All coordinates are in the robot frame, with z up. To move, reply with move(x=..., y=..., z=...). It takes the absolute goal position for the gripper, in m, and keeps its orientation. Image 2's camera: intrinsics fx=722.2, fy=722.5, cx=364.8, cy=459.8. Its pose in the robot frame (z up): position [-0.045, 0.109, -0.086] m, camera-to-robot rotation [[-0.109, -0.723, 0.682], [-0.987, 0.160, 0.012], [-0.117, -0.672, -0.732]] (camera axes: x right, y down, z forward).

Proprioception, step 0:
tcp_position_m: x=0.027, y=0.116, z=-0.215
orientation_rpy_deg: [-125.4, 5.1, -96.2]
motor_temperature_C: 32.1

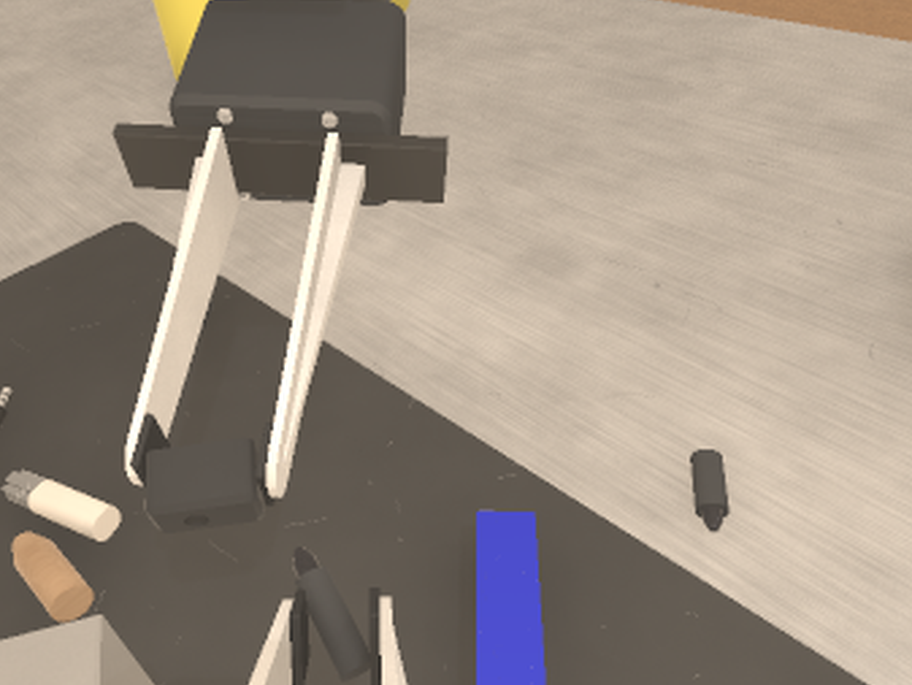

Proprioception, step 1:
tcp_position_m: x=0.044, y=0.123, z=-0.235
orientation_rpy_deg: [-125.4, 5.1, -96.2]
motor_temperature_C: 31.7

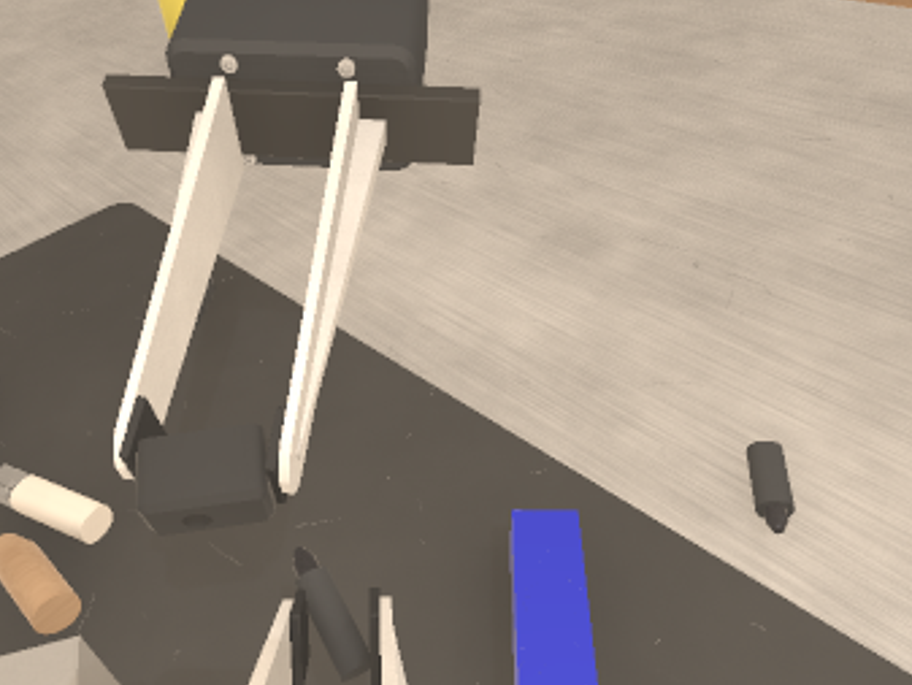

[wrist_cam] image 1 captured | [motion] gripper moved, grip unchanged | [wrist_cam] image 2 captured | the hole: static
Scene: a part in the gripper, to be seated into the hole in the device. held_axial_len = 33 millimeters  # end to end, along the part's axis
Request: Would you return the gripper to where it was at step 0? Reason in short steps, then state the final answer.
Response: Now at x=0.044, y=0.123, z=-0.235
Move by x=-0.017, y=-0.007, z=0.020
x: 0.044 - 0.017 = 0.027
y: 0.123 - 0.007 = 0.116
z: -0.235 + 0.020 = -0.215
Answer: move(x=0.027, y=0.116, z=-0.215)
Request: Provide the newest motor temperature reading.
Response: 31.7 C
